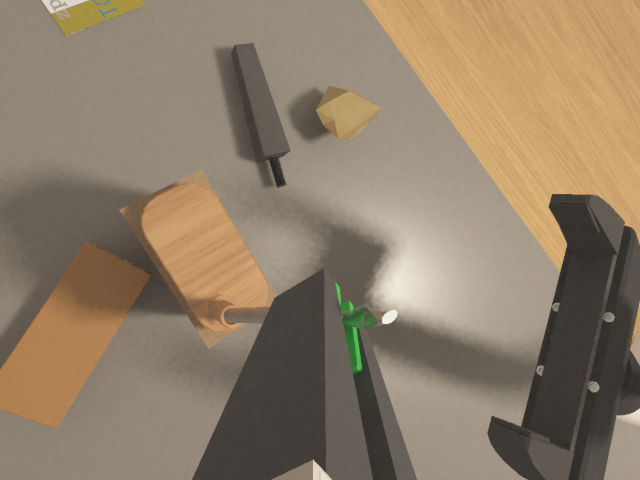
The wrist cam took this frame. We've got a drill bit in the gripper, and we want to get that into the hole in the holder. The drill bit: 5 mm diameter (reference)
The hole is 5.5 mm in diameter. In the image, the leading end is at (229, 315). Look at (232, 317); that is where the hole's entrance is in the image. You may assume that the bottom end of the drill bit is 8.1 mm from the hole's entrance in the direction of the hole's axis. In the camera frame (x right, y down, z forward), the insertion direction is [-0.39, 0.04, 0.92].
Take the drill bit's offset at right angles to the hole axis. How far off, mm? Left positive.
2.4 mm
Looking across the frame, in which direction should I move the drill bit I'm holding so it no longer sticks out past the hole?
To the right.
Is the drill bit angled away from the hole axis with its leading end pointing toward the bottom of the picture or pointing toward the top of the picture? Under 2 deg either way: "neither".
Down
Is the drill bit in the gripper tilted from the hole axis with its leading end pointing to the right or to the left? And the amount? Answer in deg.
Left, 15 deg
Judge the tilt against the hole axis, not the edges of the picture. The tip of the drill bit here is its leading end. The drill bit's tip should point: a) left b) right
b
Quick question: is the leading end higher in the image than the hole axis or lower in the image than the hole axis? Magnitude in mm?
Higher, 2.0 mm
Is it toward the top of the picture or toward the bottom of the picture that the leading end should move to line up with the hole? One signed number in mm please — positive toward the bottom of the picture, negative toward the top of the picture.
+2.0
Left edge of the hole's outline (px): (224, 317)
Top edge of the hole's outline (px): (232, 309)
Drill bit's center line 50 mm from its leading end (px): (318, 316)
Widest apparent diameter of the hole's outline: 16 px
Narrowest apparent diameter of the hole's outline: 14 px
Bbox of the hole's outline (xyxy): [224, 309, 239, 324]
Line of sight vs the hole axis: 13 deg
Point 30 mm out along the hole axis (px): (250, 331)
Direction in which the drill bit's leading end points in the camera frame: [-0.61, 0.14, 0.78]
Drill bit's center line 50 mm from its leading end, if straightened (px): (268, 344)
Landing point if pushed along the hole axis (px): (225, 312)
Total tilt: 17 deg
